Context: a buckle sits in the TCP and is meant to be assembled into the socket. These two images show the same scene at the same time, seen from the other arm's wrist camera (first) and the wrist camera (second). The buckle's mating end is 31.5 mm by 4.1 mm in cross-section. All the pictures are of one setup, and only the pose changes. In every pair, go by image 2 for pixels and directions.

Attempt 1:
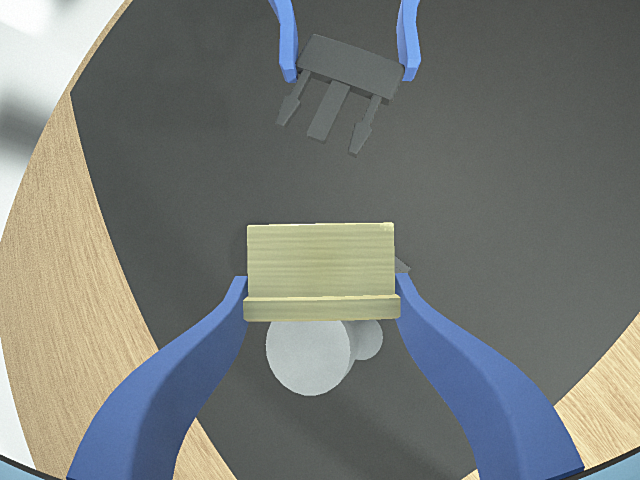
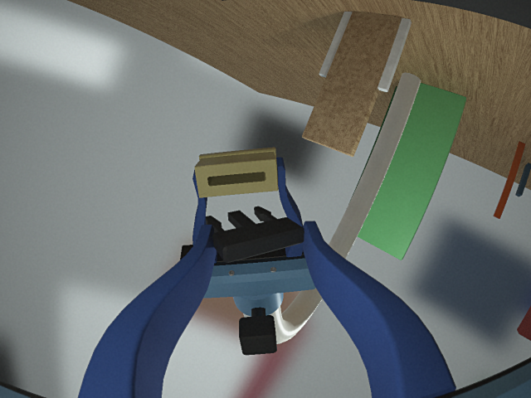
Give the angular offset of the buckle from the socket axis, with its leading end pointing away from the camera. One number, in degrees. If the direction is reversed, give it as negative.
+7
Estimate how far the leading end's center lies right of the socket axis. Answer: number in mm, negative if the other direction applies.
+1.9
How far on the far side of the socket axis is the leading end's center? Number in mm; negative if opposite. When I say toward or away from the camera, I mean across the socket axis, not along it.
+10.4
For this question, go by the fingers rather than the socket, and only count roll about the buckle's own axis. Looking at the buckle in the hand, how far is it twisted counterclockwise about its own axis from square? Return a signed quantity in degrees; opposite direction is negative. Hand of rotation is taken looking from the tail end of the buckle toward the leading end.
0
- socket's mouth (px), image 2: (236, 178)
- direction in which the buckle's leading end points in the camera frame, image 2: [-0.46, -0.29, 0.84]
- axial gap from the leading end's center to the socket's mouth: 26.8 mm

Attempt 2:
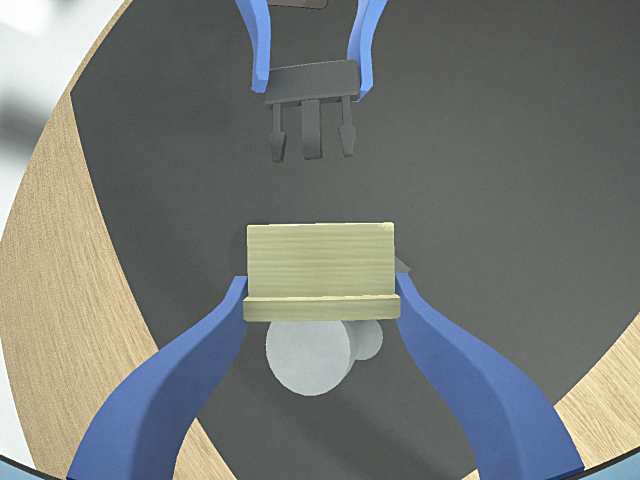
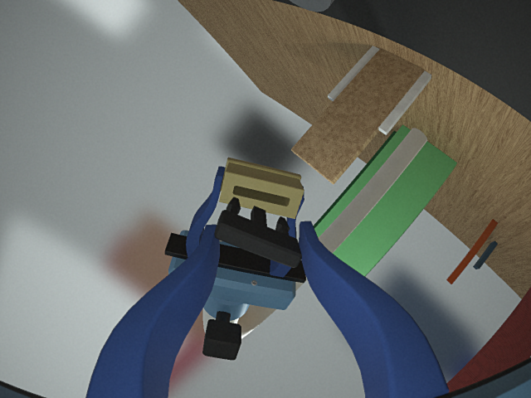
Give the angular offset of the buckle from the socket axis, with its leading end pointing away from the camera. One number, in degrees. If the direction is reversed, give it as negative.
0
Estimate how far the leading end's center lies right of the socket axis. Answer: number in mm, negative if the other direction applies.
-2.2
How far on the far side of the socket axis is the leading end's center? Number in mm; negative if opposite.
-0.9
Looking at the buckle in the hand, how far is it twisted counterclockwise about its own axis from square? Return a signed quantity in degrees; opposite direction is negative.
-26
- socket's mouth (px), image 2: (261, 196)
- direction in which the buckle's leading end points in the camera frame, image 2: [-0.04, -0.36, 0.93]
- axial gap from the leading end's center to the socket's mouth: 23.6 mm

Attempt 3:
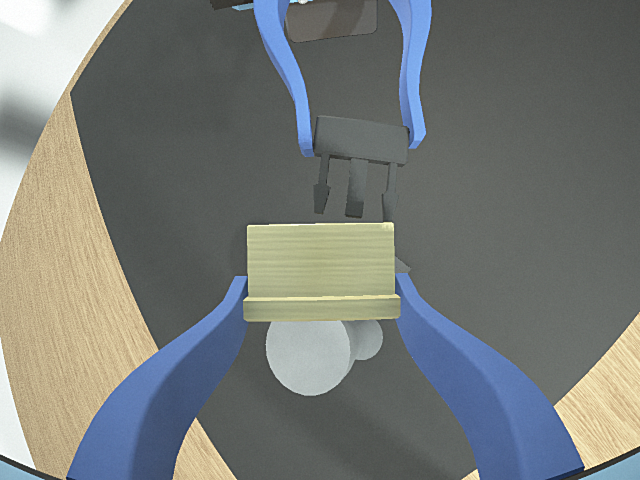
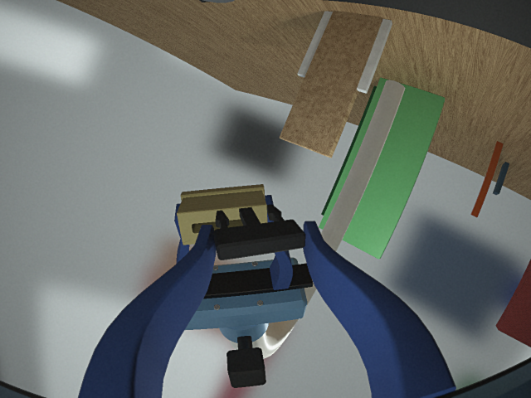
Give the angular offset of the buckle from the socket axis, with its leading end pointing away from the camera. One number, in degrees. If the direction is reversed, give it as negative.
0
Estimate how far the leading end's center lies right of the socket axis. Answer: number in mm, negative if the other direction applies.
+11.4
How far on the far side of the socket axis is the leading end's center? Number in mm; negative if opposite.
-9.3
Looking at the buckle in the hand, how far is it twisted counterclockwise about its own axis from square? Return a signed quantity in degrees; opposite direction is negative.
0
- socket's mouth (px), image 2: (223, 225)
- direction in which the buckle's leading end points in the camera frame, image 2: [-0.26, -0.36, 0.90]
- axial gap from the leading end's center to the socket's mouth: 3.7 mm

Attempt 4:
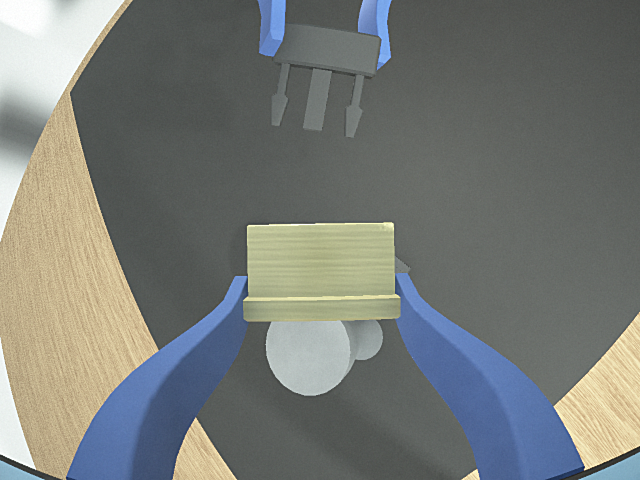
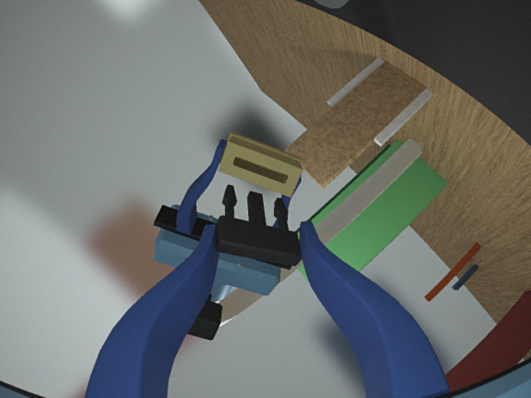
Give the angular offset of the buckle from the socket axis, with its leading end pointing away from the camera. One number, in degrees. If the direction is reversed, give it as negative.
-20
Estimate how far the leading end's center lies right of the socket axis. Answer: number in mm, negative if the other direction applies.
-3.8
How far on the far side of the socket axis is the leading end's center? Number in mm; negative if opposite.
+3.2
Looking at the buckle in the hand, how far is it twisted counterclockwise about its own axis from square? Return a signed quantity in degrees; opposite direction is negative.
-24
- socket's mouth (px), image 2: (260, 170)
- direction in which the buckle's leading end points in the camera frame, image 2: [-0.10, -0.67, 0.74]
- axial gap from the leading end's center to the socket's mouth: 32.1 mm

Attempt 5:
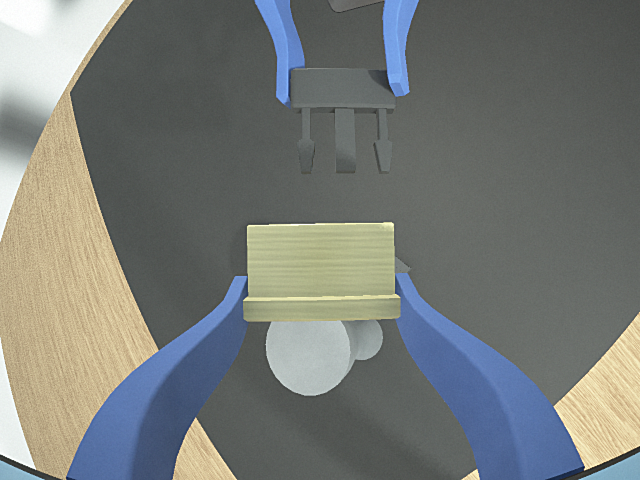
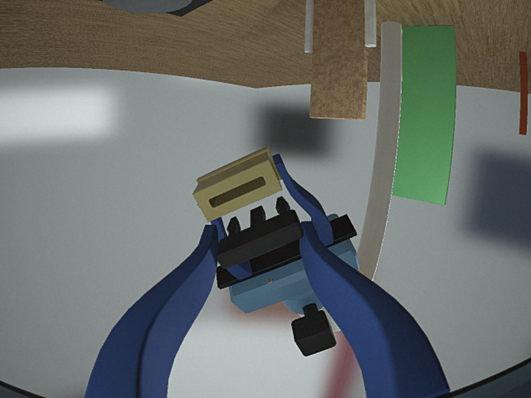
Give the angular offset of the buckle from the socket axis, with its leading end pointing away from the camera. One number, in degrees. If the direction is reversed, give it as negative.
0
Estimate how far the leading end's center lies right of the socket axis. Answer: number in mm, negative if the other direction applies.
+11.2
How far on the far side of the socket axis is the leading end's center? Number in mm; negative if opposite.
+3.2
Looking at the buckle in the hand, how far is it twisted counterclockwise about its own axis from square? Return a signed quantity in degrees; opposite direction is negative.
+23
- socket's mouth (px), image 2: (236, 192)
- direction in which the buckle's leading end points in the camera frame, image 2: [-0.05, -0.36, 0.93]
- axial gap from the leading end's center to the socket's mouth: 16.4 mm

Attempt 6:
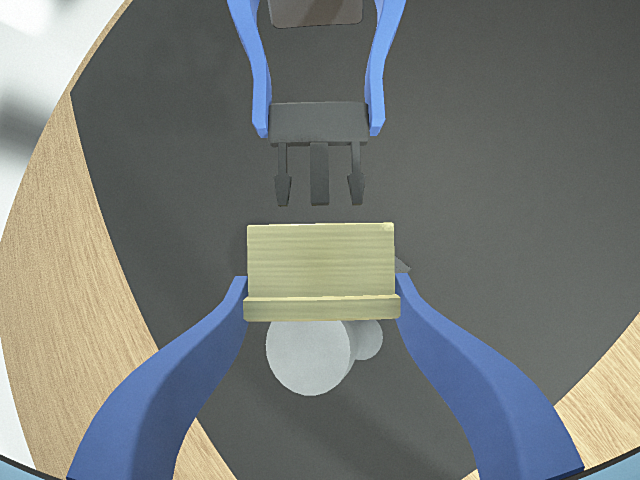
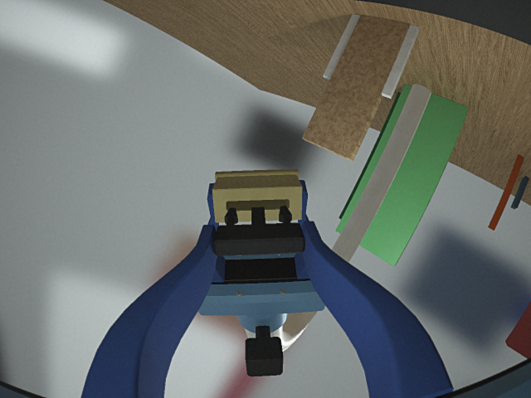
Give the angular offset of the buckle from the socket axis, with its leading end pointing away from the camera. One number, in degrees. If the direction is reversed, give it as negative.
0
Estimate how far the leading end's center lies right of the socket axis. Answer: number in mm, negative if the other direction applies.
0.0
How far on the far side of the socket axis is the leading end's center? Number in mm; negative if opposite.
0.0
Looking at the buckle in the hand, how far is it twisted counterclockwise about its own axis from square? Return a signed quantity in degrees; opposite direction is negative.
0
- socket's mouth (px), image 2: (257, 205)
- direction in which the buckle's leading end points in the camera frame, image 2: [-0.05, -0.37, 0.93]
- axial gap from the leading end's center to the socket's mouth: 7.1 mm
